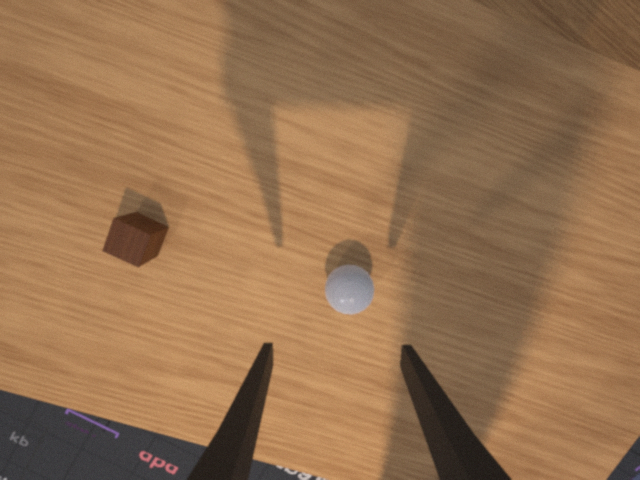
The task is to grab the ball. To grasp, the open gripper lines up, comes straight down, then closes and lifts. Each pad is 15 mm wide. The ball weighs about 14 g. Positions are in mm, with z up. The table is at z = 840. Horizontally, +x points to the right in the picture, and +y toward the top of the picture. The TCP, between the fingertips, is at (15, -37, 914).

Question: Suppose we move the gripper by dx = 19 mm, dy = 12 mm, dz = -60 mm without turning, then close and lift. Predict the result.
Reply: It's held firmly, and lifts cleanly.

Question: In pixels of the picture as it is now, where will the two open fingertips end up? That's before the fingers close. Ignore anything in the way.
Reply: (311, 289) and (407, 291)
